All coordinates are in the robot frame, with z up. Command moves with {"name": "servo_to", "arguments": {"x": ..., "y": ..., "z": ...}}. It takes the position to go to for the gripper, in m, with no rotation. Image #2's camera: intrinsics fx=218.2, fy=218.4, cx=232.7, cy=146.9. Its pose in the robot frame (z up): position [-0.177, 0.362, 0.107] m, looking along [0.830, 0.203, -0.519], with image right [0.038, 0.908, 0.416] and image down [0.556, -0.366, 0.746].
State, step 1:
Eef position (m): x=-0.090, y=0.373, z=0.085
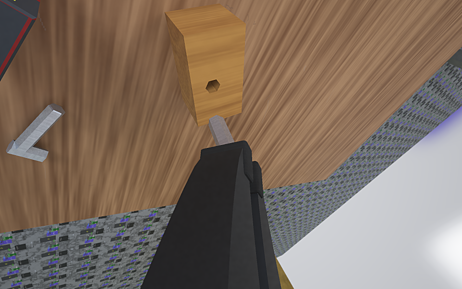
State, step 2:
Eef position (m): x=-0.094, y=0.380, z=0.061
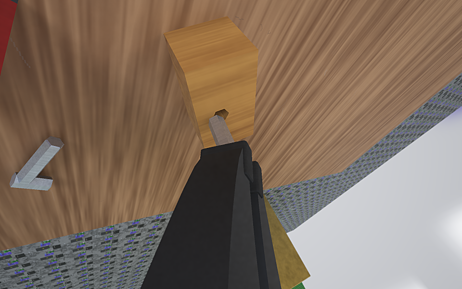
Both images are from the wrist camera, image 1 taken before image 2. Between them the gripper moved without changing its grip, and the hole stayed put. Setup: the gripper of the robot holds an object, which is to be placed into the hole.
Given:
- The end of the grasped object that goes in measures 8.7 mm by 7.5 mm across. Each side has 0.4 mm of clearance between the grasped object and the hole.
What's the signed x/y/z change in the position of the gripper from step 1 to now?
x=-0.004, y=0.007, z=-0.024
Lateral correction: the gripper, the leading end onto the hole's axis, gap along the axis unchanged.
{"name": "servo_to", "arguments": {"x": -0.095, "y": 0.383, "z": 0.061}}
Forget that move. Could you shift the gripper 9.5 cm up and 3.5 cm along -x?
{"name": "servo_to", "arguments": {"x": -0.129, "y": 0.380, "z": 0.156}}
